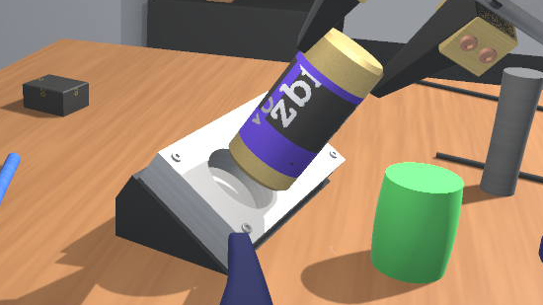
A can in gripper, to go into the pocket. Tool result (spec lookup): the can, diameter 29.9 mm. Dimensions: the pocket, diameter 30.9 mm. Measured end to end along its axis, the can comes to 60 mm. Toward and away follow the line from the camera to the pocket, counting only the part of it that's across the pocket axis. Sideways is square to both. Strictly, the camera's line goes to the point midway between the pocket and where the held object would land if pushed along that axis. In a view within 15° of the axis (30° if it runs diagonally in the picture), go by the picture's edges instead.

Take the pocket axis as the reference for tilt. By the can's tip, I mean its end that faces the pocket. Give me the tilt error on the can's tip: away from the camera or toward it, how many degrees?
Toward the camera, 13°
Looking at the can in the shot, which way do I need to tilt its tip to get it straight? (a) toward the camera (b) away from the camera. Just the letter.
b
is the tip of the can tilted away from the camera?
no
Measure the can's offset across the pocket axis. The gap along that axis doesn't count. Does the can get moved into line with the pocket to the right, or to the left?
left
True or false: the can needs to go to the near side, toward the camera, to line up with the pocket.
True
